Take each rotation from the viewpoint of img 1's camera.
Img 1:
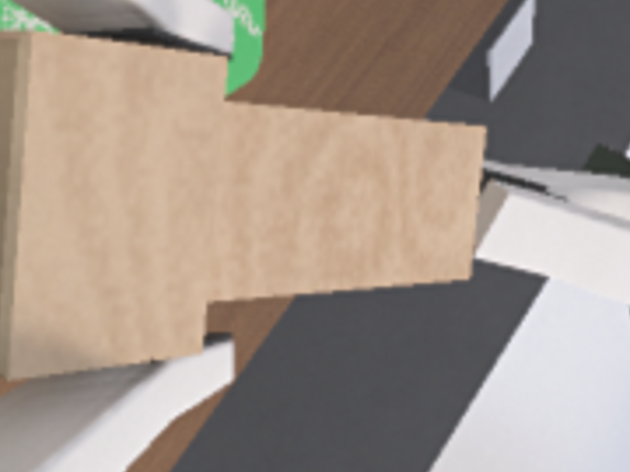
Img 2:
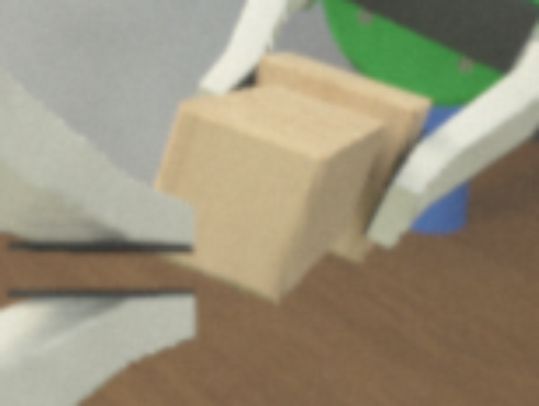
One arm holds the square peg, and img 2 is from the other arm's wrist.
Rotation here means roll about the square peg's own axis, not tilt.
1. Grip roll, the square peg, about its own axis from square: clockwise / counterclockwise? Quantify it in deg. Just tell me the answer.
7° clockwise
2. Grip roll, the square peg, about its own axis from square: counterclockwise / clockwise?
clockwise
